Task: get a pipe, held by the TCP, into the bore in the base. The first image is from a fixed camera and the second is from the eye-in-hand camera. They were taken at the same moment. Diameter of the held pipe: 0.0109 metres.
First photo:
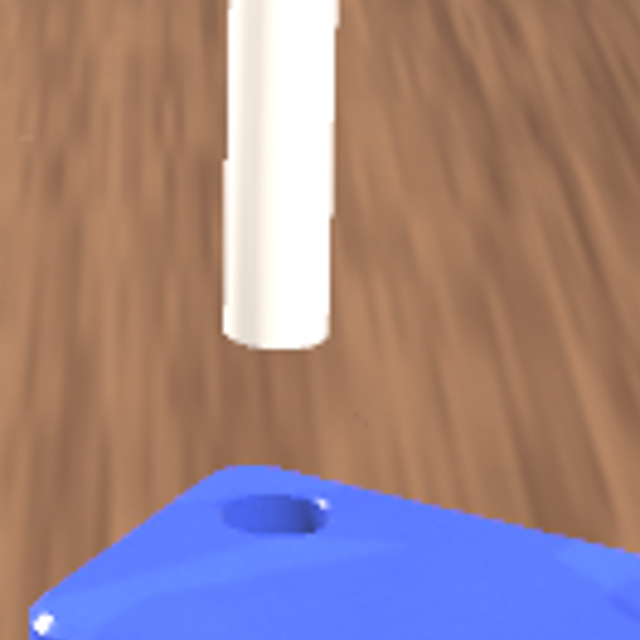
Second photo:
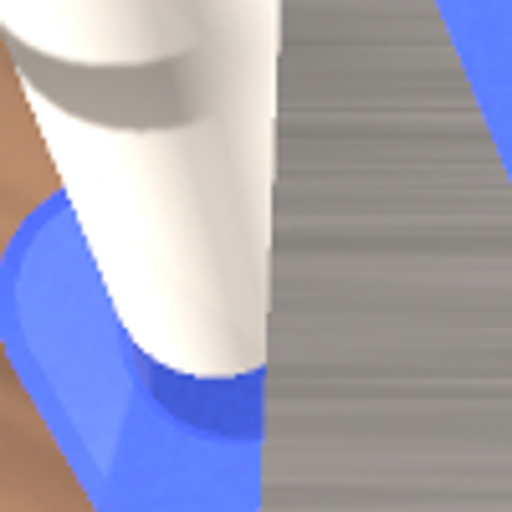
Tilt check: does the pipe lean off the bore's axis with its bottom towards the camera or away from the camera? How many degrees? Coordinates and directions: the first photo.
0°
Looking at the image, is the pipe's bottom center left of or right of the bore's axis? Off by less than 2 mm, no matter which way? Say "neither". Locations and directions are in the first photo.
neither
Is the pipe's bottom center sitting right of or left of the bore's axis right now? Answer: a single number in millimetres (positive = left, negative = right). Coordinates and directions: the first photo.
0.3
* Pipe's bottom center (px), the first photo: (275, 330)
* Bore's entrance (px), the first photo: (274, 511)
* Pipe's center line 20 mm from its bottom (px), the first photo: (279, 152)
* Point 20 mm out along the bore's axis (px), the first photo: (278, 339)
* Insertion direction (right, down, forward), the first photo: [0.03, 0.96, 0.28]
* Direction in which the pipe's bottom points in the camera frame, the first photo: [0.03, 0.96, 0.28]
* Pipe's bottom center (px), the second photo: (216, 269)
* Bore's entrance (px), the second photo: (233, 325)
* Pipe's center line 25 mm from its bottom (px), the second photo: (192, 182)
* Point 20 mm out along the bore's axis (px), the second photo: (219, 267)
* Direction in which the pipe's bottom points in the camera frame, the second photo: [0.02, 0.33, 0.94]
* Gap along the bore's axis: 21.0 mm
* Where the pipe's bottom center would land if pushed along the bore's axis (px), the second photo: (231, 330)
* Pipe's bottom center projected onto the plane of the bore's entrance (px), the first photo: (271, 511)
